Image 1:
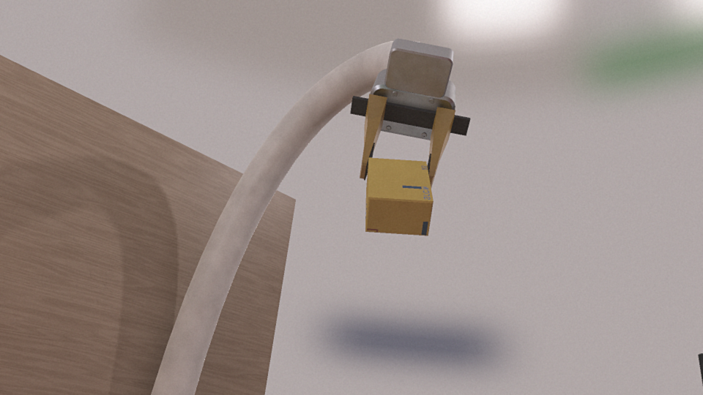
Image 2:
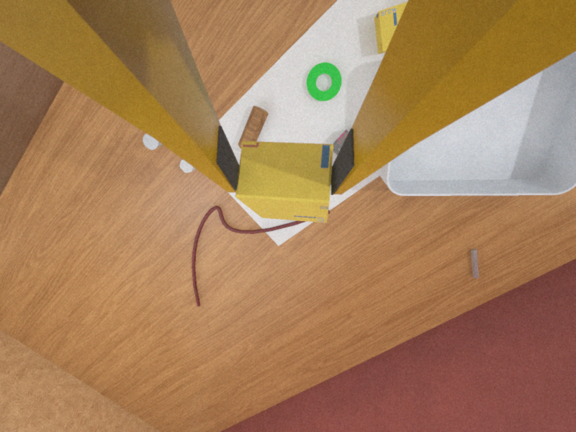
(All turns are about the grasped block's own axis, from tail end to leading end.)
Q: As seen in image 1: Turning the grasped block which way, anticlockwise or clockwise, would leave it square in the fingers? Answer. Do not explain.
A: clockwise

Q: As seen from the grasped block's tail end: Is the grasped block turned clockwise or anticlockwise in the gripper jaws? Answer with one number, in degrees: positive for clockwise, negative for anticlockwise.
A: 4

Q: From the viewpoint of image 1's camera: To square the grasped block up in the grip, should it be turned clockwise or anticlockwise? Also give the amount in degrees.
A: clockwise, 4 deg

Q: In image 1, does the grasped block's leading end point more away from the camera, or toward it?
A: toward

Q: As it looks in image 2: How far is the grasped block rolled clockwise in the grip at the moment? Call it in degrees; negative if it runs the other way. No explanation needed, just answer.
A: 4
